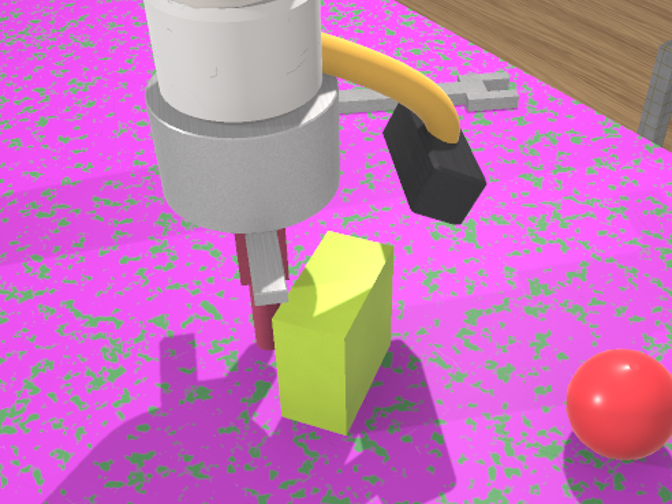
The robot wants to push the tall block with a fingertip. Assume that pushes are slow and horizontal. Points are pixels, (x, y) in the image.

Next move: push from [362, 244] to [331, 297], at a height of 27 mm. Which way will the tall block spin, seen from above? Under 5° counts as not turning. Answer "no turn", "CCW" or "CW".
CCW
